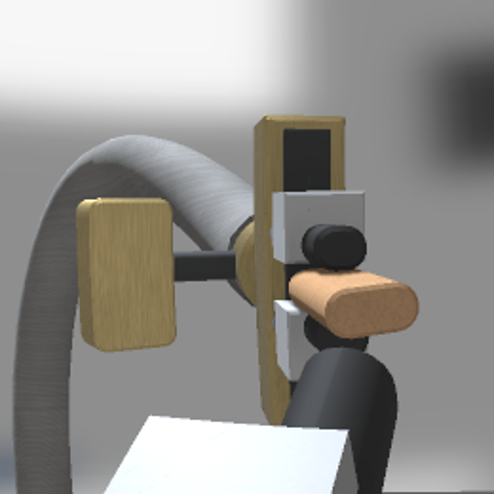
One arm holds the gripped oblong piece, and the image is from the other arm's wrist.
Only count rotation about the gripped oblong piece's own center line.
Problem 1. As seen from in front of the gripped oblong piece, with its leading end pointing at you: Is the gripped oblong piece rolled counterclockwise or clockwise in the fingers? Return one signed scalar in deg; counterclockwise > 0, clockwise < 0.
4.6

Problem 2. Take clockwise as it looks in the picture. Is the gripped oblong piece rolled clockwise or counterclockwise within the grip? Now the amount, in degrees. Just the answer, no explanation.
counterclockwise, 4.6 degrees

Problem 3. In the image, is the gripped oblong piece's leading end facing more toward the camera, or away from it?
toward
